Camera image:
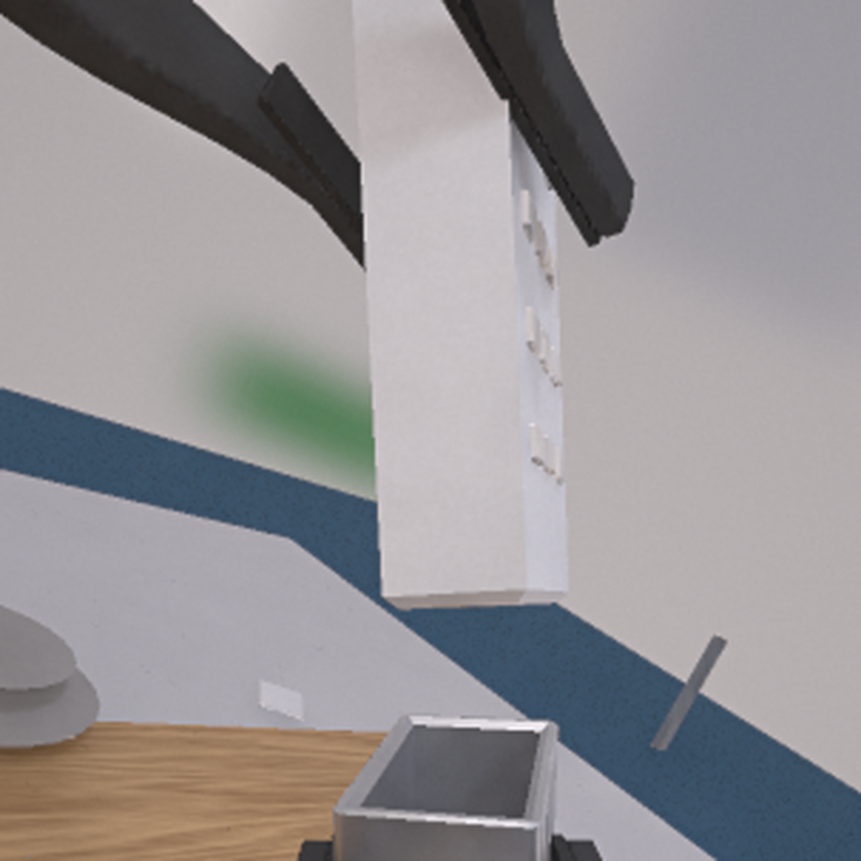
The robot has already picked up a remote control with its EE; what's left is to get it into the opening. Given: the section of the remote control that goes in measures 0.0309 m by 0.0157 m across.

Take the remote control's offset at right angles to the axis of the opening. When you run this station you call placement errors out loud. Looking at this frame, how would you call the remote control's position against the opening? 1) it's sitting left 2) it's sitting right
2

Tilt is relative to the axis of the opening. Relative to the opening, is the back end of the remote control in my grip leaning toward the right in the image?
No

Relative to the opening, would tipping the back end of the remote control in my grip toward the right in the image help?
Yes

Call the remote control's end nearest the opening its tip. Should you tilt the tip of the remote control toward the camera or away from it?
away

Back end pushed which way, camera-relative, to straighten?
Toward the camera.

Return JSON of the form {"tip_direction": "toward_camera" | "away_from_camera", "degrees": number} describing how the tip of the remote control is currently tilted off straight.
{"tip_direction": "toward_camera", "degrees": 10}
